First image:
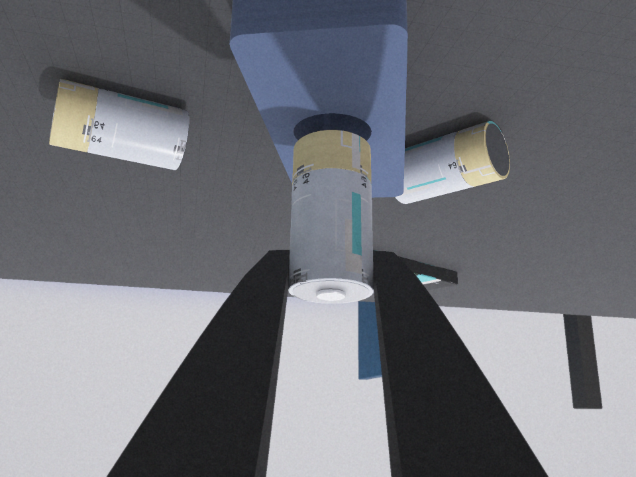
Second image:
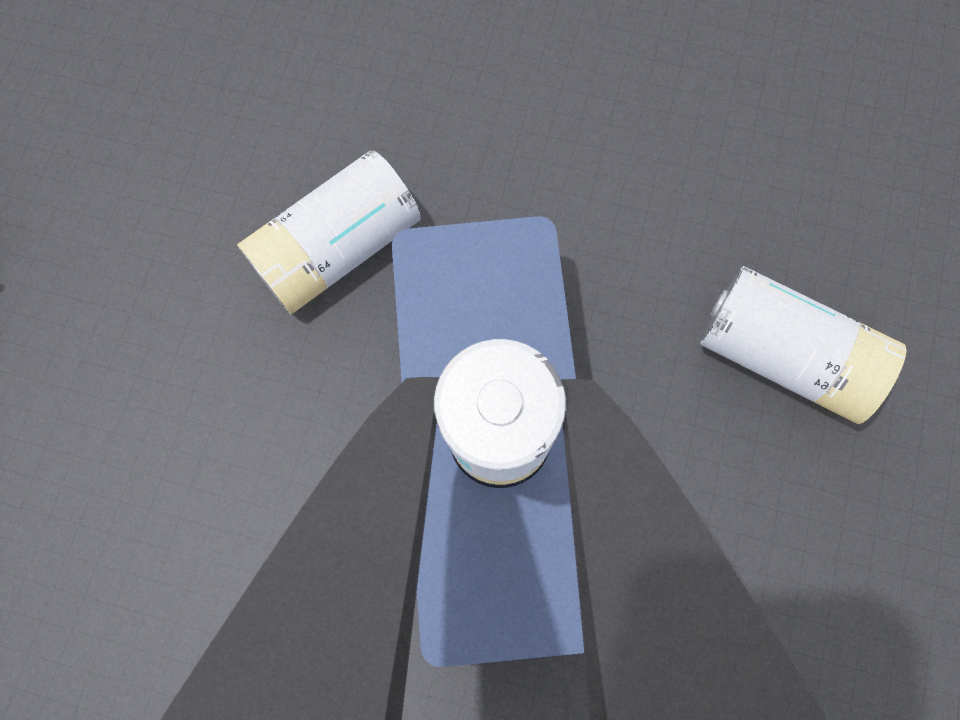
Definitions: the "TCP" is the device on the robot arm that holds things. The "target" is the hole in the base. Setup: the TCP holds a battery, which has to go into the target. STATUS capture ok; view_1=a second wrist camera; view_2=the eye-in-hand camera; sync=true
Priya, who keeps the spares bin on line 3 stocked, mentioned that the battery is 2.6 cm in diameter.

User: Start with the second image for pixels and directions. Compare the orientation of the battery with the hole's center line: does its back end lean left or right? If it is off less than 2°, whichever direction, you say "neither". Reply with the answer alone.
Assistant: neither
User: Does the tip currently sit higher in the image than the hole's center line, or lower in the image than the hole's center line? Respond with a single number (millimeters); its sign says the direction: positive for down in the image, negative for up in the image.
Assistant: +0.2
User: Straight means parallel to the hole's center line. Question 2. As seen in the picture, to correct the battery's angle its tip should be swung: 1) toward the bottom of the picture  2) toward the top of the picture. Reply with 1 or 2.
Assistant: 1
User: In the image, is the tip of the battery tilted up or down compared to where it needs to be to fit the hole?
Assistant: up
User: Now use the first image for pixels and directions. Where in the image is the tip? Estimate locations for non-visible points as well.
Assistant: (332, 150)
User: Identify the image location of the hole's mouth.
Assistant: (332, 133)
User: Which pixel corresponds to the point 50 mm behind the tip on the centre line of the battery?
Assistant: (330, 292)
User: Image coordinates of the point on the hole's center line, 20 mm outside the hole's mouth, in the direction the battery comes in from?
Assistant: (331, 187)
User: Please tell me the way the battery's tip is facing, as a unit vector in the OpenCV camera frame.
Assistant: [0.02, -0.93, 0.38]
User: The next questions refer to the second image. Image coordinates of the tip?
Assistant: (500, 433)
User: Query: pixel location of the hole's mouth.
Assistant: (500, 437)
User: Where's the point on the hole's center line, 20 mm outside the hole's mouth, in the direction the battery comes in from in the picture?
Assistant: (500, 420)
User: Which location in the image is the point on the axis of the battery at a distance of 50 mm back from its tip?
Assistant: (499, 403)
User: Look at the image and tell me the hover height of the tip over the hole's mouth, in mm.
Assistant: 6.6 mm
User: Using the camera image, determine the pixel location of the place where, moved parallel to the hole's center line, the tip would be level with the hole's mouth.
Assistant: (500, 438)
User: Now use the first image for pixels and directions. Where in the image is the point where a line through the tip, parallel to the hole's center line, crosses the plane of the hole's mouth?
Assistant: (332, 132)
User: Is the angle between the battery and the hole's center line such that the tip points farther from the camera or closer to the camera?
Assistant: Farther
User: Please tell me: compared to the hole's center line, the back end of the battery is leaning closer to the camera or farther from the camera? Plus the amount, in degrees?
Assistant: Closer, 5°
